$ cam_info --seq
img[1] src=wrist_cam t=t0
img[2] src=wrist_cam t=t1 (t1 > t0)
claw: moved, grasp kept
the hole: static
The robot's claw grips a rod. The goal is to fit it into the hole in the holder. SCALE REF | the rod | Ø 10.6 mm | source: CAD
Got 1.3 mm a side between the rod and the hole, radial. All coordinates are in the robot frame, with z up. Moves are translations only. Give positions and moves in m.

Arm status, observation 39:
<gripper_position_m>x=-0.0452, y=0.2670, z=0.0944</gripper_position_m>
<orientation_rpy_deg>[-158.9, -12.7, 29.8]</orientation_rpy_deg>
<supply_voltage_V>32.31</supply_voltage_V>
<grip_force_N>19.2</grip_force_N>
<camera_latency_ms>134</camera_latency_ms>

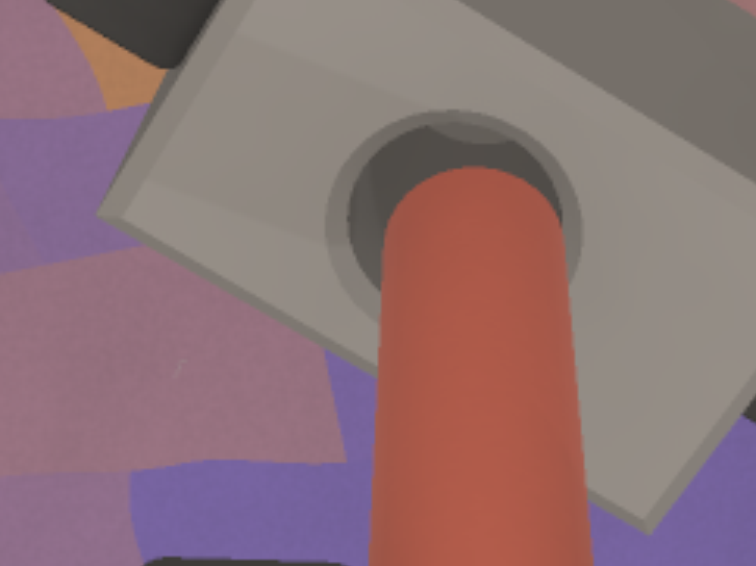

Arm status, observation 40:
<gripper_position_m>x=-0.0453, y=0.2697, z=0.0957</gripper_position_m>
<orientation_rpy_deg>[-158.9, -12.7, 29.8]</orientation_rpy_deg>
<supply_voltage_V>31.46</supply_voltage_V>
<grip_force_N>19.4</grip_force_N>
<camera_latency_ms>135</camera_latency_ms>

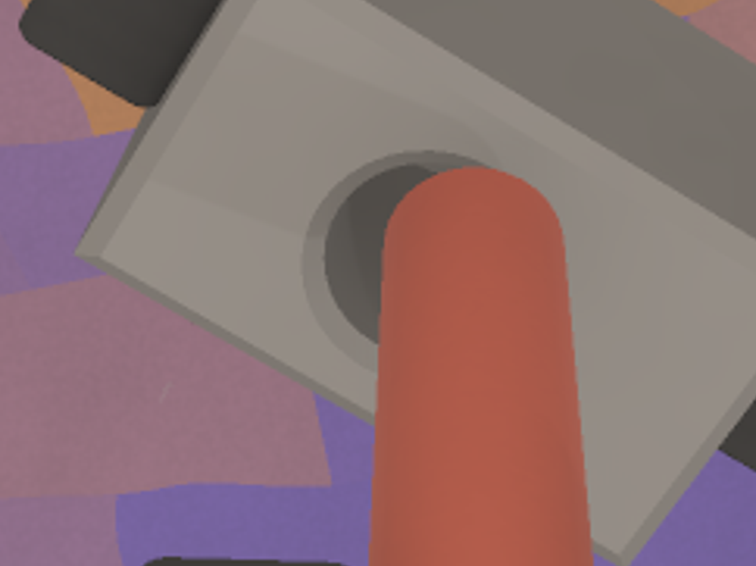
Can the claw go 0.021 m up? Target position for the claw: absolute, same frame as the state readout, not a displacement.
x=-0.0453, y=0.2697, z=0.1167

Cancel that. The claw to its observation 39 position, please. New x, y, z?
x=-0.0452, y=0.2670, z=0.0944
